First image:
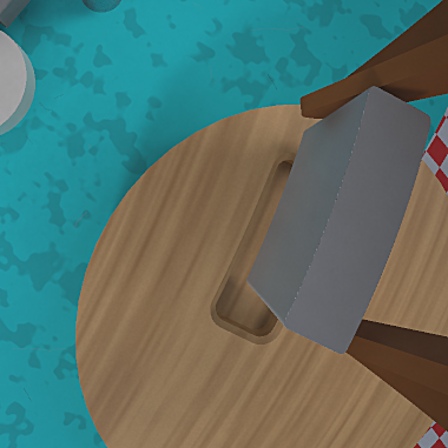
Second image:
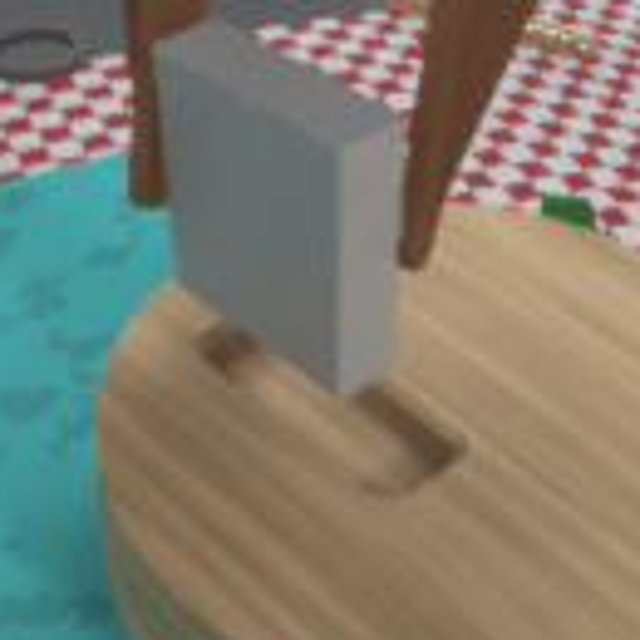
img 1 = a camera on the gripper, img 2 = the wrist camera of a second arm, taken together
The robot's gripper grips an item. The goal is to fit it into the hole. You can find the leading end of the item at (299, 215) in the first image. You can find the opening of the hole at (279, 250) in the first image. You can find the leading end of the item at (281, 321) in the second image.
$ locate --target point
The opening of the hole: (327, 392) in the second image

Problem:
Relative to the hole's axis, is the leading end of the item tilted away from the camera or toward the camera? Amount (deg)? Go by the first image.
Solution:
away, 4 degrees

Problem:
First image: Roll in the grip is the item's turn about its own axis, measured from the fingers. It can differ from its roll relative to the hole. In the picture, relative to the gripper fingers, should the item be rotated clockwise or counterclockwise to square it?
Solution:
It should be rotated counterclockwise.

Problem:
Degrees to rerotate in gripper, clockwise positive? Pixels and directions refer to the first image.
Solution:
-24°

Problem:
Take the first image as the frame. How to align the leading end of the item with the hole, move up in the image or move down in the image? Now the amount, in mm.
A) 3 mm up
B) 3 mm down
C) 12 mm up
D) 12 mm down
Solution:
D

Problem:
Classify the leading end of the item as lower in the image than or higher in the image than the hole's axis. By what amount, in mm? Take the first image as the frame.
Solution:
higher, 12 mm

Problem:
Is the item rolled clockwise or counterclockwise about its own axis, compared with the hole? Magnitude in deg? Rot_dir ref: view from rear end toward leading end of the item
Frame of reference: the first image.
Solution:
counterclockwise, 1 degree

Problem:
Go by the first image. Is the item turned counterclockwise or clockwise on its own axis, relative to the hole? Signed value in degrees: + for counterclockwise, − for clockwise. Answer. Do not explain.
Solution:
1
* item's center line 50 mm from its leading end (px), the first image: (360, 220)
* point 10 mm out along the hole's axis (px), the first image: (287, 255)
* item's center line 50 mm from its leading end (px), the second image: (273, 94)
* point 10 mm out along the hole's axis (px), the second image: (330, 352)
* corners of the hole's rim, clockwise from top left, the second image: (194, 344), (277, 302), (468, 446), (384, 497)
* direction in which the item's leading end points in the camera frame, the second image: [0.00, 0.56, 0.83]
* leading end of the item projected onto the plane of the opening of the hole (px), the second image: (279, 366)
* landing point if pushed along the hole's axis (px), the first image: (288, 213)

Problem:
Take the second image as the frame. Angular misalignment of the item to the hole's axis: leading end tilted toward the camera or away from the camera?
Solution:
away

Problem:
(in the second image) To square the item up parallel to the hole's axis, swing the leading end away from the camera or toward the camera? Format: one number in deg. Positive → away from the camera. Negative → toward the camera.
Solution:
-2
